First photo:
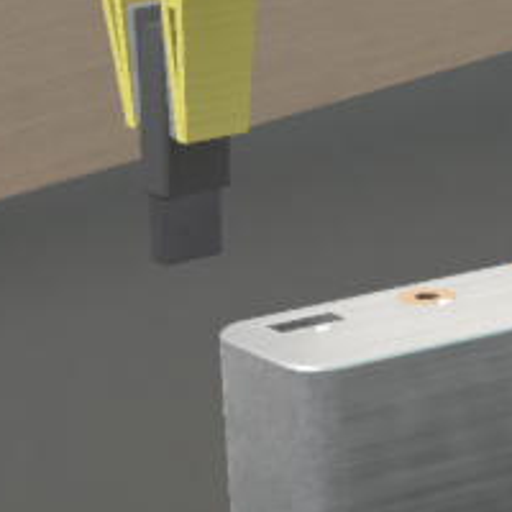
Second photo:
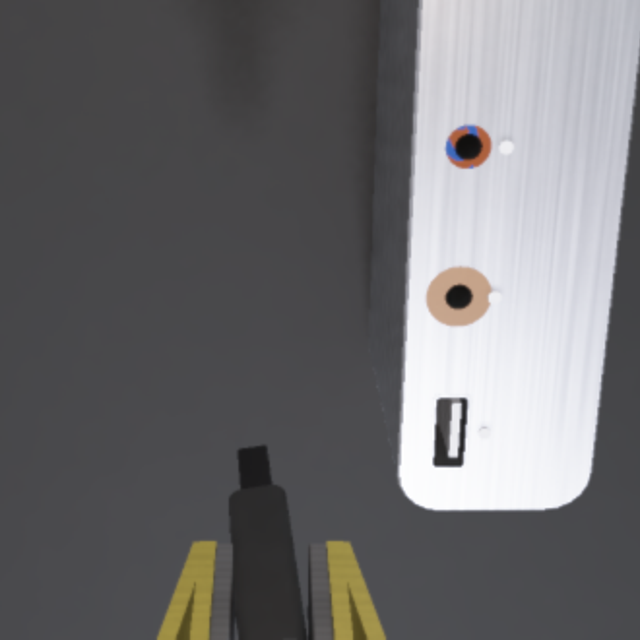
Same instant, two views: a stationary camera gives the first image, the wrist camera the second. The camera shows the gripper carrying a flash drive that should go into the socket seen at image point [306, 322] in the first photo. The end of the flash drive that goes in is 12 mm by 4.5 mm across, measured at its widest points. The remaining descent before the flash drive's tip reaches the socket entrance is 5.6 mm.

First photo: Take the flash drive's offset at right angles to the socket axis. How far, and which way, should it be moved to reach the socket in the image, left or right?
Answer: 19.0 mm right
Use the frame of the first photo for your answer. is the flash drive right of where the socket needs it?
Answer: no
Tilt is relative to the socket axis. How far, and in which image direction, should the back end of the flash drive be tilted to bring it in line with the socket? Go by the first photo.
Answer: 3° to the left
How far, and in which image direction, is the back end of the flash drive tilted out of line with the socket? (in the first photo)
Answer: 3° to the right
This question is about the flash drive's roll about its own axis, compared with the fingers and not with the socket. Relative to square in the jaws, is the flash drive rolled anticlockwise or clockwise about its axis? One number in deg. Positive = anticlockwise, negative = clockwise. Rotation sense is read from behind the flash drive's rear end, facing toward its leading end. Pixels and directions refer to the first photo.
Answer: 7
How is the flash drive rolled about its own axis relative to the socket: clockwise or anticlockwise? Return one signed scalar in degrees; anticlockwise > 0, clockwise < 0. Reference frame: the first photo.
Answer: 7
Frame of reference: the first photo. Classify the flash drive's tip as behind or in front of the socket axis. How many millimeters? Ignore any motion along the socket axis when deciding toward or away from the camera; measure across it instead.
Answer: Behind, 23.9 mm
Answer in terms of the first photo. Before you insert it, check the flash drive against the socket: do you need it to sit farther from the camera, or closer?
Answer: Closer
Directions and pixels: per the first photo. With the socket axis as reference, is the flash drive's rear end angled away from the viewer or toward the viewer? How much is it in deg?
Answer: Toward, 2°
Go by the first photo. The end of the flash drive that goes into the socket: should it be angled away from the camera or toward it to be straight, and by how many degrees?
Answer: Toward the camera, 2°
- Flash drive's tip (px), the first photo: [186, 256]
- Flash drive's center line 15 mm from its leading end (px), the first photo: [185, 171]
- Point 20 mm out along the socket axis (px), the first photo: [298, 202]
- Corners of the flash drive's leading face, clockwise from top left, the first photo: [150, 260], [206, 247], [222, 253], [165, 266]
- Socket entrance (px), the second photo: [450, 432]
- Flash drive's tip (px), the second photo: [257, 480]
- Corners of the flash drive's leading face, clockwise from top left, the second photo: [237, 448], [266, 443], [276, 511], [247, 515]
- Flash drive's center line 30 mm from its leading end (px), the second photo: [271, 619]
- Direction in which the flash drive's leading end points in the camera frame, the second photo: [-0.07, -0.29, 0.95]
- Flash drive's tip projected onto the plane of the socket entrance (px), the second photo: [257, 458]
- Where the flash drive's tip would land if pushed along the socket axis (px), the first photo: [188, 288]
